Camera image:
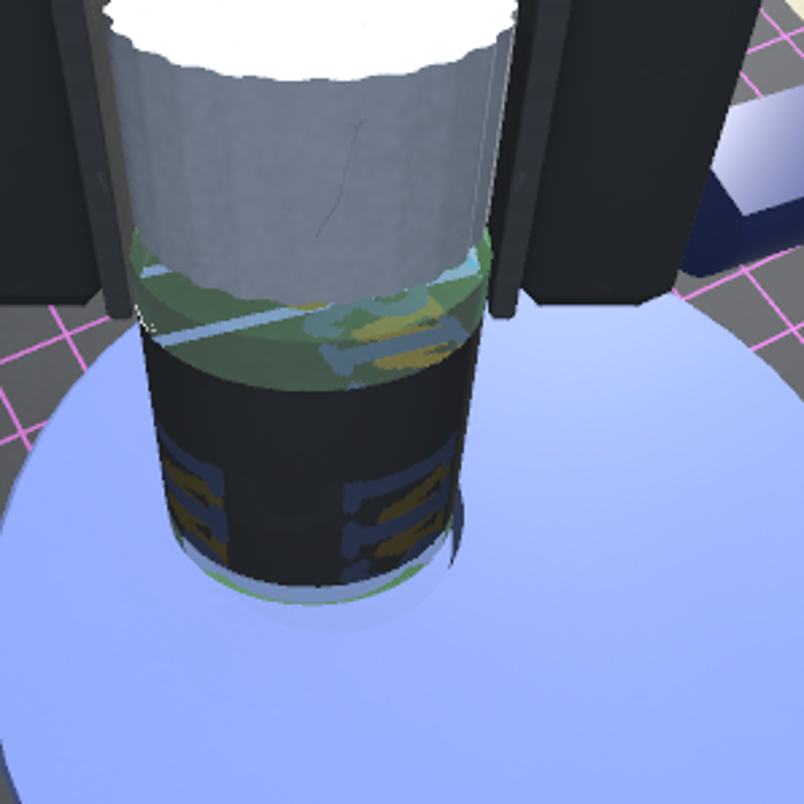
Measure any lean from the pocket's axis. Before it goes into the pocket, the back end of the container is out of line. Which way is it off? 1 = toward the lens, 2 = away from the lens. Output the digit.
2

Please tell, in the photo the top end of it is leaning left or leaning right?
left

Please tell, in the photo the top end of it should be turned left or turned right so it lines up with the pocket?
right

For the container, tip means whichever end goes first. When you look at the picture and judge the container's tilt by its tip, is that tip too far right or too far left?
The tip is too far right.

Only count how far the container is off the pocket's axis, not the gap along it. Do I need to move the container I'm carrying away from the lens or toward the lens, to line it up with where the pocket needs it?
I need to move it away from the lens.

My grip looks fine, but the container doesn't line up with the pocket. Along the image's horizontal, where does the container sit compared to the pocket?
To the left of it.

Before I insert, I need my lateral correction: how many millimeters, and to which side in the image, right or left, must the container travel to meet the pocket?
1.6 mm, right

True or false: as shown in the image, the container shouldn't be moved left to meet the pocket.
True
